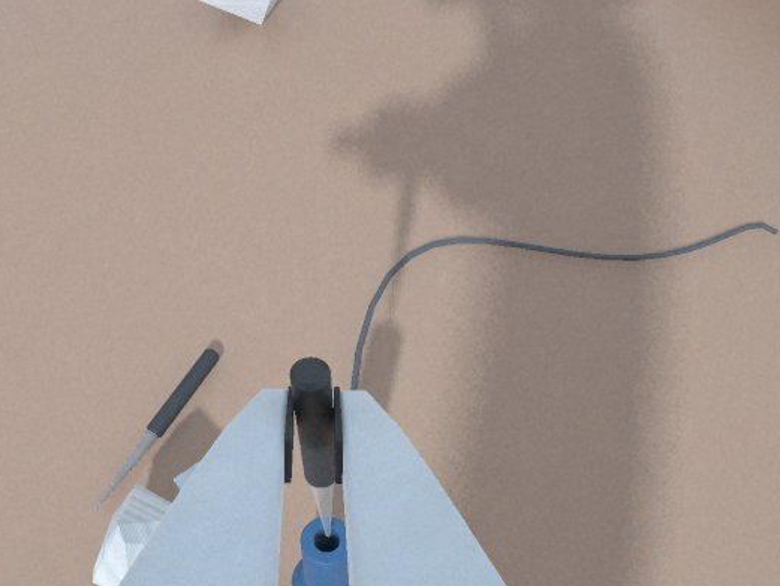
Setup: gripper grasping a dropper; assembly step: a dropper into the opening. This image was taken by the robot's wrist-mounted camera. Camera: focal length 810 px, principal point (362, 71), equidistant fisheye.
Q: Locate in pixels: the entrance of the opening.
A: (326, 540)

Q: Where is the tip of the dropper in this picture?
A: (328, 535)

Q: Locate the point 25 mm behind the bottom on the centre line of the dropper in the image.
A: (324, 499)

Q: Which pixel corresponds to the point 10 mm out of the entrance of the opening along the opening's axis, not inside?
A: (326, 530)

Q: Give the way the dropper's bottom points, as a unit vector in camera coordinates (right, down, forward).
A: [0.00, 0.80, 0.60]

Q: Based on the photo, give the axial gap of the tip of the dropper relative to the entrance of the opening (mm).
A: 1.1

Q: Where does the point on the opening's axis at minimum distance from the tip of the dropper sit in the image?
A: (326, 539)

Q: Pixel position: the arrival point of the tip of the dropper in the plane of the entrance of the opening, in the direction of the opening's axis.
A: (328, 536)

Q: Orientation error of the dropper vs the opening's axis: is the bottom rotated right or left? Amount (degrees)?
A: 2° right

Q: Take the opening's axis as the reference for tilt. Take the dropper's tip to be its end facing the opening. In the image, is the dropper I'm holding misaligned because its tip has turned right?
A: Yes

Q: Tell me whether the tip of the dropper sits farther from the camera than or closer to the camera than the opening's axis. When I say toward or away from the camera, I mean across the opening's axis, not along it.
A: farther

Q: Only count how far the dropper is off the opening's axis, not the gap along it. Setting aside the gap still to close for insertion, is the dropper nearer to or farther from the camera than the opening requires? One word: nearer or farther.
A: farther

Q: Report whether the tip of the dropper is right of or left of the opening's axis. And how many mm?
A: 0.3 mm right

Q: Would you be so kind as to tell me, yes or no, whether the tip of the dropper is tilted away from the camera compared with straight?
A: No

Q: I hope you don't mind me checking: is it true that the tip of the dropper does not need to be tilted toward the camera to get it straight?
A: Yes
